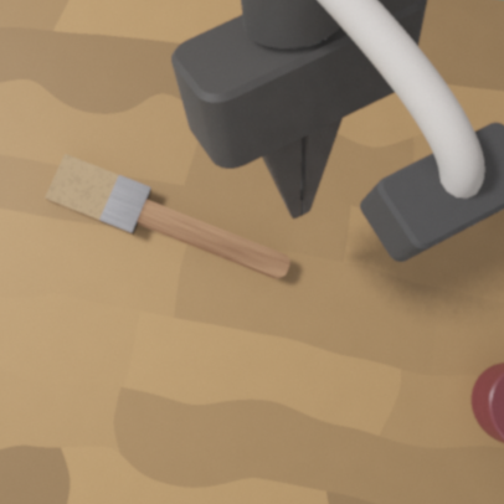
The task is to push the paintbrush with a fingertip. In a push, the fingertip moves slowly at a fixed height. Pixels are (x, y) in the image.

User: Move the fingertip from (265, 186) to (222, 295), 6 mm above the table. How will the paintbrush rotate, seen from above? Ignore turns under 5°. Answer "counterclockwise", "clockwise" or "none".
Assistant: clockwise

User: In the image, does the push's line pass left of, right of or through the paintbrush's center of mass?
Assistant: Right of it

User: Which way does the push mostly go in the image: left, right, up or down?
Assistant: down
